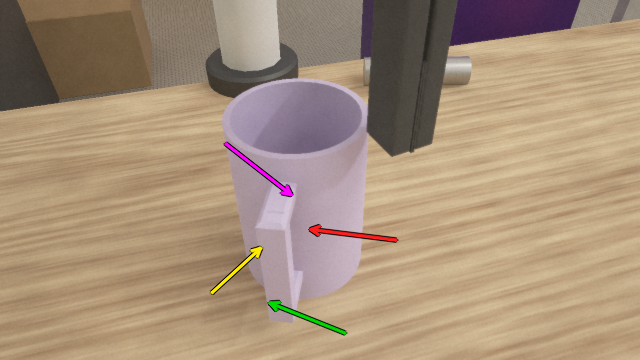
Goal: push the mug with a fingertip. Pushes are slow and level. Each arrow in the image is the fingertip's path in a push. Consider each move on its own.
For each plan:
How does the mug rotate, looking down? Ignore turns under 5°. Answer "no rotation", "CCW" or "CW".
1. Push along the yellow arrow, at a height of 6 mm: CW
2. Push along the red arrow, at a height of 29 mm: no rotation
